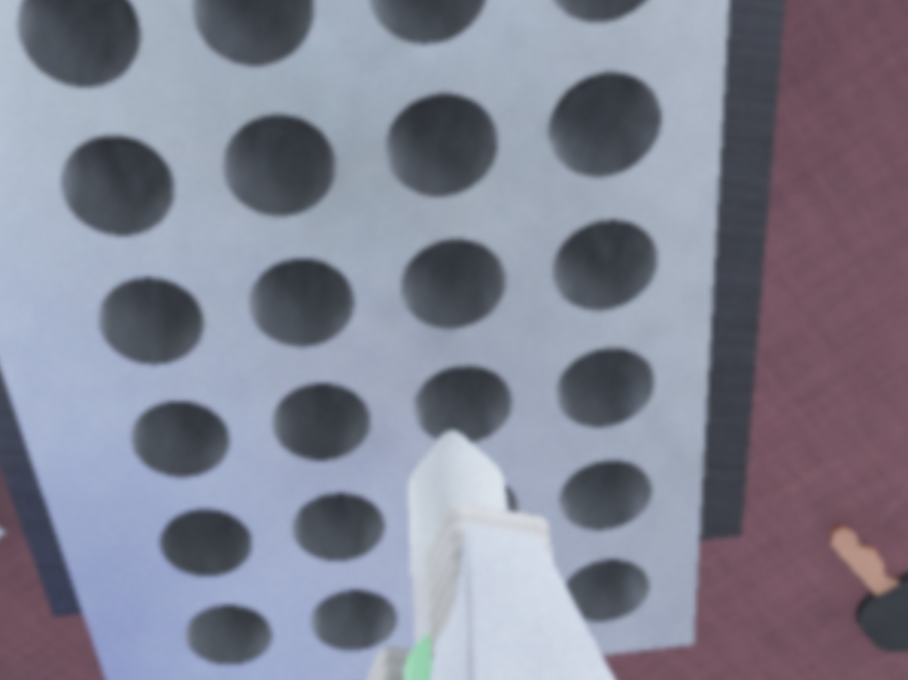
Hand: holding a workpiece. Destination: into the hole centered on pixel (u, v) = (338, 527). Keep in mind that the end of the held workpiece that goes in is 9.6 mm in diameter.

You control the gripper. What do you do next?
Tilt the workpiece's rear end 3° right and 5° away from the camera, pivoting on its tip. Shift the workpiece 13.5 mm left and 18.0 mm away from the camera. Then push it straight in.
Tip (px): [451, 441]
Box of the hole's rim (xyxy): [292, 492, 385, 561]
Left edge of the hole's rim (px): [292, 532]
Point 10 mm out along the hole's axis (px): [342, 586]

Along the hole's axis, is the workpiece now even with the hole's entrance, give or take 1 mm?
No
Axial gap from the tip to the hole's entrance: 8.4 mm
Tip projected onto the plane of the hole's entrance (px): [443, 393]
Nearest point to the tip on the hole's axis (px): [341, 577]
